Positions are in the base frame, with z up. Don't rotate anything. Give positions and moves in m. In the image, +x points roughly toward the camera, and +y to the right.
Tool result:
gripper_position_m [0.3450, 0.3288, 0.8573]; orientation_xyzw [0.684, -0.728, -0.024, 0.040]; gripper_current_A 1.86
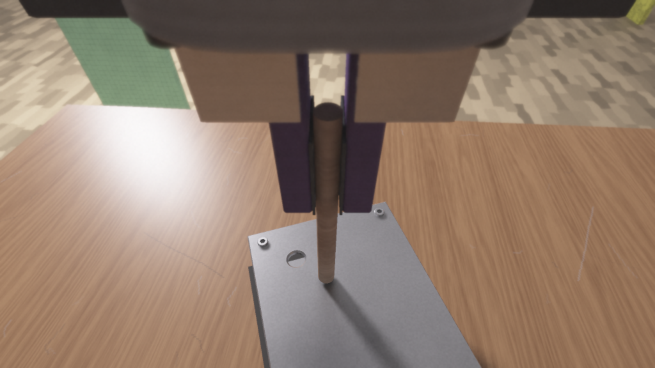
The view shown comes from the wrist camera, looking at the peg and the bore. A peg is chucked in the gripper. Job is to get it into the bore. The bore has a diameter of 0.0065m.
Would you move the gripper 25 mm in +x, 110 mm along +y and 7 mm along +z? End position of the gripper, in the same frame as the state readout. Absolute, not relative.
[0.3700, 0.4388, 0.8643]
